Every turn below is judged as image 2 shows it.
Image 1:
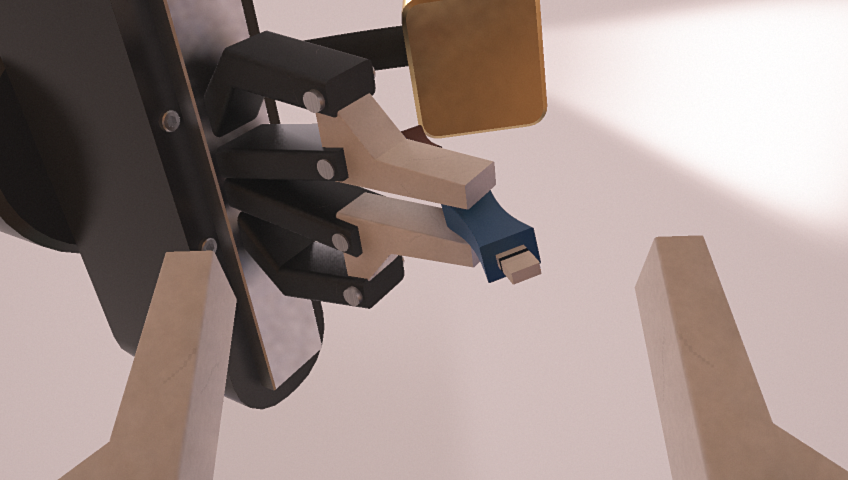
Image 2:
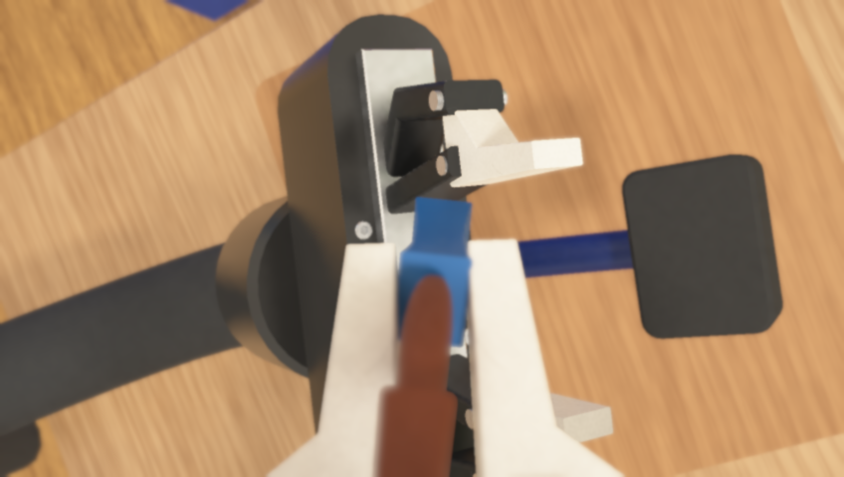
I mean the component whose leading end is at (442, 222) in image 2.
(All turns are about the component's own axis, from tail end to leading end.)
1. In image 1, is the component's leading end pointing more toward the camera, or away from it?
toward
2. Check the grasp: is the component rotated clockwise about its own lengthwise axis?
yes
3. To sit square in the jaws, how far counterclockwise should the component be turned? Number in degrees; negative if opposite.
7
